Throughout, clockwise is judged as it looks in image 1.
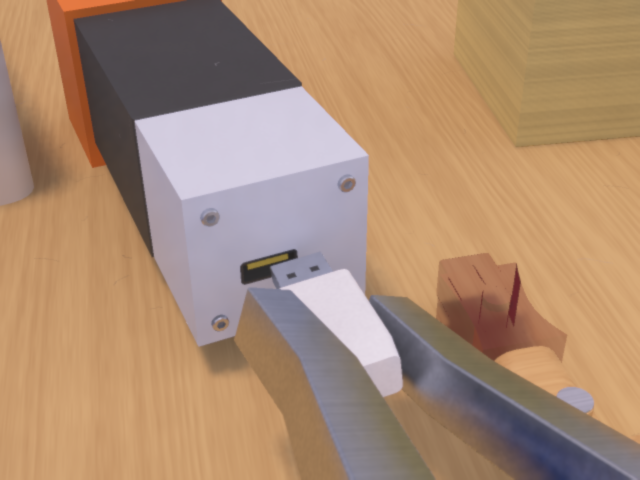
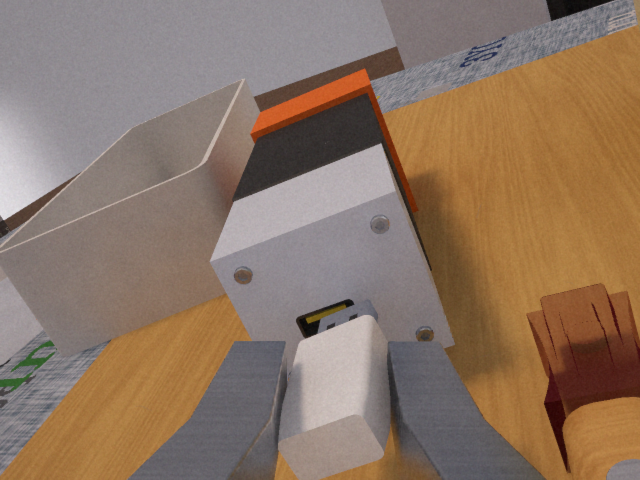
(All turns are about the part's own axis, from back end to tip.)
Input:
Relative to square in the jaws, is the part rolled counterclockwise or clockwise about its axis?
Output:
counterclockwise
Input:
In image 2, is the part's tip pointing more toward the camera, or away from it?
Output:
away
